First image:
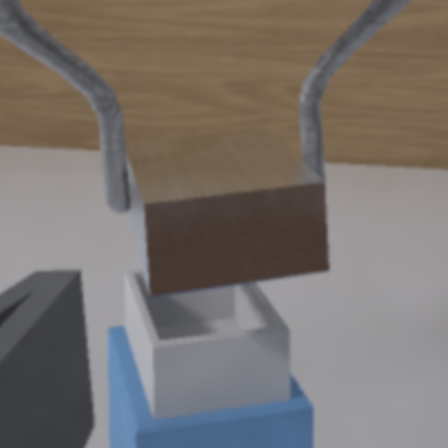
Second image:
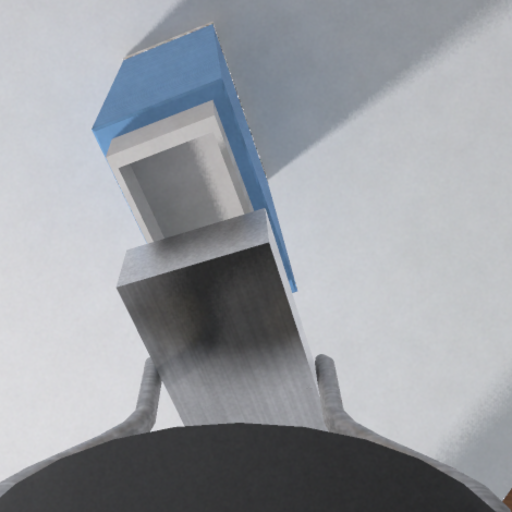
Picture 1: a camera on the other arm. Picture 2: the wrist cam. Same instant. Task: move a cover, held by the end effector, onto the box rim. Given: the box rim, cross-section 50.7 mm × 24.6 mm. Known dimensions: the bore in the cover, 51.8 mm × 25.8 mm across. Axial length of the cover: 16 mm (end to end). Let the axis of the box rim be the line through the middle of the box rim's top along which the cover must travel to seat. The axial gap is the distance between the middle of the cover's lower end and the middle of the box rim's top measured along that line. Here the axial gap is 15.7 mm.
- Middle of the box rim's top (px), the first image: x=200, y=297
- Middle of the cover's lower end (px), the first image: x=218, y=242
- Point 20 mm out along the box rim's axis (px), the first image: x=199, y=199
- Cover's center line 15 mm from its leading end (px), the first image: x=214, y=162
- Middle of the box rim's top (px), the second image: x=203, y=240
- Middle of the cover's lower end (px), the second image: x=237, y=337
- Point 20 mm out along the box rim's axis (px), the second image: x=205, y=282
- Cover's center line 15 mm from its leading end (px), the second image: x=238, y=378
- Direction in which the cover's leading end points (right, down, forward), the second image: [-0.02, -0.56, 0.83]
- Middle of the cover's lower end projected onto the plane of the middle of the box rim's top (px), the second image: x=233, y=301
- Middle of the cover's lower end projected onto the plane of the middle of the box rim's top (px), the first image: x=219, y=324
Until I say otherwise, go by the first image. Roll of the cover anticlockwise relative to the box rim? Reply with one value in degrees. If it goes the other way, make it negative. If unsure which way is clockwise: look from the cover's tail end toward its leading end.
-2
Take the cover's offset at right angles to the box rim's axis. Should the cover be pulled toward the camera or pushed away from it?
pushed
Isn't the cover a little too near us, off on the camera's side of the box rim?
Yes
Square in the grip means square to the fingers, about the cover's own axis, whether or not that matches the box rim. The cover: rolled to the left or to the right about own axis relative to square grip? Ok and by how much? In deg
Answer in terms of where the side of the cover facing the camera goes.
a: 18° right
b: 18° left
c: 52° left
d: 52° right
a
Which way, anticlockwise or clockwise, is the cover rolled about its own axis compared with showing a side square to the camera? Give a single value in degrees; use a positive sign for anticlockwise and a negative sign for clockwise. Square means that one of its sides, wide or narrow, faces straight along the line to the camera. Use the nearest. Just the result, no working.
+7
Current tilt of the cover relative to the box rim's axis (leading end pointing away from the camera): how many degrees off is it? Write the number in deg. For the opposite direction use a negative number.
+1
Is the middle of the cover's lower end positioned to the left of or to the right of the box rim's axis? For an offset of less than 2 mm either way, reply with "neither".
Right
